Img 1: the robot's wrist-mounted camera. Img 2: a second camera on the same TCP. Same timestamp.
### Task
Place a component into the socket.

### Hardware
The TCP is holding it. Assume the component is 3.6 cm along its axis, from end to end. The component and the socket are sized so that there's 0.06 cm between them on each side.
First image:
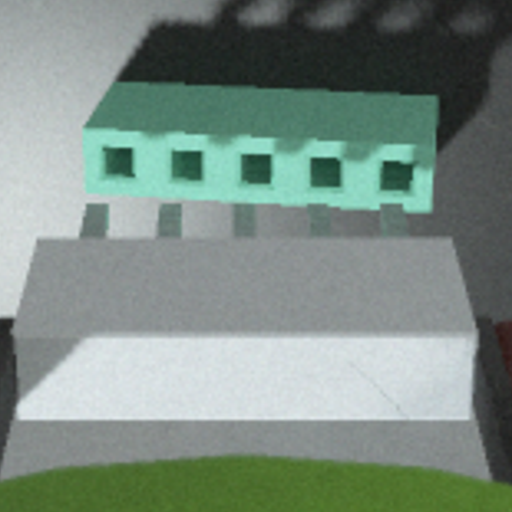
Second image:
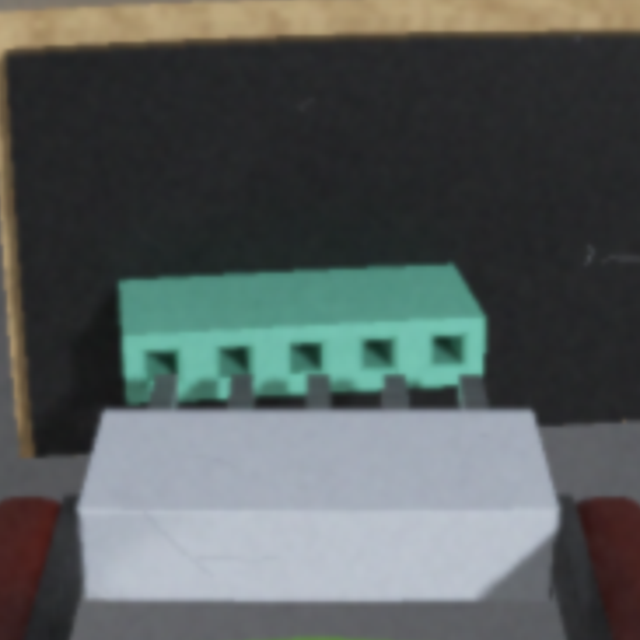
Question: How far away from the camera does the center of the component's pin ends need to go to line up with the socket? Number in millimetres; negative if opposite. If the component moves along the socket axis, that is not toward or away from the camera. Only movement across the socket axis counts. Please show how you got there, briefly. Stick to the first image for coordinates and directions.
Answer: The first image: leading end at (244,212), socket at (255,170)
The second image: leading end at (318,384), socket at (306,359)
Let g be the gap along the axis, d the offset away from the first image's camera, and s the offset to the right in the first image
s ≈ 0.4 mm
In the first image it looks 4.8 mm out along the axis: 0.39 g + 0.92 d = 4.8
In the second image it looks 2.9 mm out along the axis: 0.42 g - 0.75 d - 0.51 s = 2.9
Solving: g = 9.5 mm, d = 1.2 mm
=> -1.2
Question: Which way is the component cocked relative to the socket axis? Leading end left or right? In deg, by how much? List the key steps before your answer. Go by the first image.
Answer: Leading end at (244,212)
30 mm back along its center line: (244,344)
If it were straight, that would be at (200,340)
The difference has a component of 43.1 px right
At about 10.79 px/mm, that's 43.1 / 10.79 = 4.0 mm
Its back end leans asin(4.0 / 30) = 8° that way, so its leading end points left
=> 8 degrees left
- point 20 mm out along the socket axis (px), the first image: (230,242)
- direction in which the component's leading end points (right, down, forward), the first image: [0.00, -0.45, 0.89]
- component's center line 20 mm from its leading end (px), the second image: (318,470)
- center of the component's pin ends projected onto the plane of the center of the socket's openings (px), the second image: (306,349)
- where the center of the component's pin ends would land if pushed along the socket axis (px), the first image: (255,180)
